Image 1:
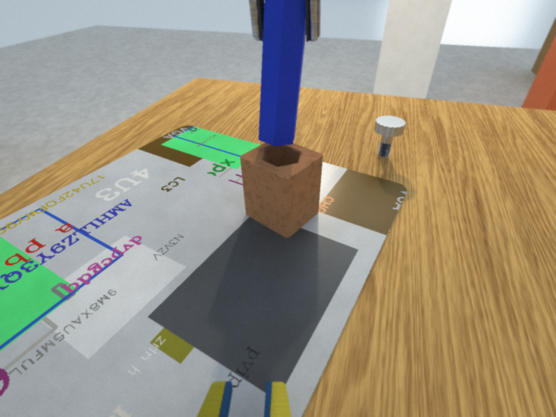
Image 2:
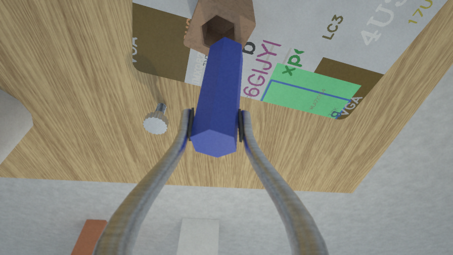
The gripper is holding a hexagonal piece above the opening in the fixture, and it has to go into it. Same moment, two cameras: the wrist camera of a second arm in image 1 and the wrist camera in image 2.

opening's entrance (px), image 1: [281, 155]
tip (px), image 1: [276, 138]
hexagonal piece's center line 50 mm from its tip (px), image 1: [283, 48]
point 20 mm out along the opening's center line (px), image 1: [281, 123]
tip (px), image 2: [226, 53]
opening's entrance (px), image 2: [218, 34]
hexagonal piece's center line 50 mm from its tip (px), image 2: [219, 107]
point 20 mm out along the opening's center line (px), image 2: [216, 48]
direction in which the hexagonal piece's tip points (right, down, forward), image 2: [0.09, -0.78, 0.62]
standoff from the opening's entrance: 5.3 mm
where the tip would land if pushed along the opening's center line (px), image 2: [227, 49]
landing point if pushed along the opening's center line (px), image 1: [277, 146]

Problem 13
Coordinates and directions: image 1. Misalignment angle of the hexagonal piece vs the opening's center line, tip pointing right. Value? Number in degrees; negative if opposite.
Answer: -5

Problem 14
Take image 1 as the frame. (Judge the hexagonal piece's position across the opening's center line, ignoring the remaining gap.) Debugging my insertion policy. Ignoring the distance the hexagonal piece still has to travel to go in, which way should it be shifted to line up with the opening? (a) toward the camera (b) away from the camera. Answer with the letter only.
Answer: a

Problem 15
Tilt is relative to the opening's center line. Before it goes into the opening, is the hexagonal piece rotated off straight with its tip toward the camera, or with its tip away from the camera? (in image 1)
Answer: It's rotated with its tip toward the camera.

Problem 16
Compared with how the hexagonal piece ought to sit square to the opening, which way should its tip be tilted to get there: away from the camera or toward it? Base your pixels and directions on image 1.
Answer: Away from the camera
